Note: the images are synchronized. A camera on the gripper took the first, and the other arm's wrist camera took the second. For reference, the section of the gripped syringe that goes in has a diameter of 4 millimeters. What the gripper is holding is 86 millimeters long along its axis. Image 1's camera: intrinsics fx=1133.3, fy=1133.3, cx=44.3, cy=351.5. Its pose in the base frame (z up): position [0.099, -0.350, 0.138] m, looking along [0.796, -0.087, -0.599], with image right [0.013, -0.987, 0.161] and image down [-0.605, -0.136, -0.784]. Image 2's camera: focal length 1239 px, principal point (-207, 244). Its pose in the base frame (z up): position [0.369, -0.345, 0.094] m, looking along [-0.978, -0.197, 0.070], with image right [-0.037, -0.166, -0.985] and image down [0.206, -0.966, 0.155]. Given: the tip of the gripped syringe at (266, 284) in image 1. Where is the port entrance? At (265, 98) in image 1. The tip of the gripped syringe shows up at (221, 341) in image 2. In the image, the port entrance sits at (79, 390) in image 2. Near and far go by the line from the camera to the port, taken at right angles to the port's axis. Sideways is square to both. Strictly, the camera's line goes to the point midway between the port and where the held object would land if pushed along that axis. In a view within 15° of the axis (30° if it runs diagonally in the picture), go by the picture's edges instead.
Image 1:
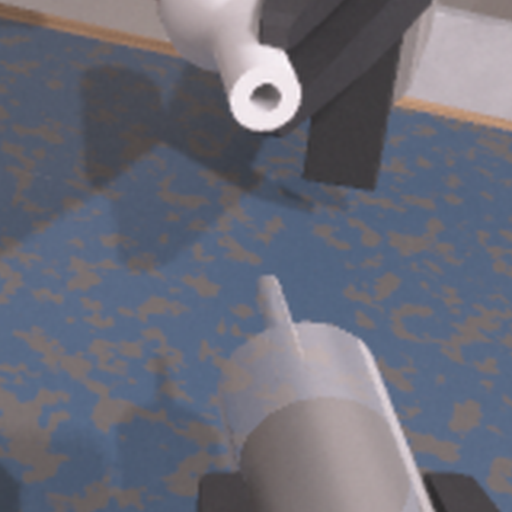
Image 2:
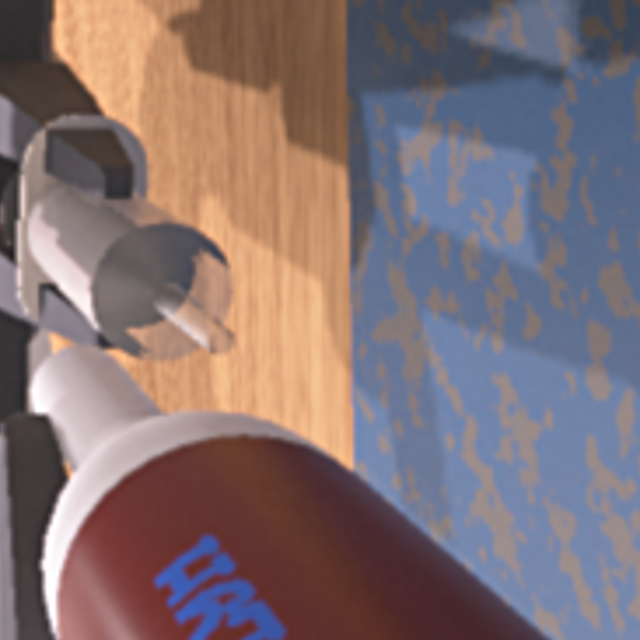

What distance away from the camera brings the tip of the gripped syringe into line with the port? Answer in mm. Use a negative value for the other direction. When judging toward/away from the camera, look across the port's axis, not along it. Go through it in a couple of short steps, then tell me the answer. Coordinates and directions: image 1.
Image 1: tip at (266, 284), port at (265, 98)
Image 2: tip at (221, 341), port at (79, 390)
Let g be the gap along the axis, d the offset away from image 1's camera, and s the offset to the right in image 1
s ≈ -7.8 mm
In image 1 it looks 23.6 mm out along the axis: 0.42 g + 0.91 d + 0.05 s = 23.6
In image 2 it looks -4.5 mm out along the axis: 0.38 g - 0.79 d - 0.49 s = -4.5
Solving: g = 16.8 mm, d = 18.6 mm
So: -18.6
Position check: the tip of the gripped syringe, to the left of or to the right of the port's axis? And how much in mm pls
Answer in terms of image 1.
7.8 mm left
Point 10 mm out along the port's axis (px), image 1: (277, 127)
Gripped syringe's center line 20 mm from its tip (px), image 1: (291, 369)
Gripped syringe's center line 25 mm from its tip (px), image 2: (159, 290)
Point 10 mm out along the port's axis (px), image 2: (59, 361)
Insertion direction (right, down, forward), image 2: [0.00, 0.20, -0.98]
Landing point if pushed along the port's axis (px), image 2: (277, 387)
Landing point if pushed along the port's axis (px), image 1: (249, 225)
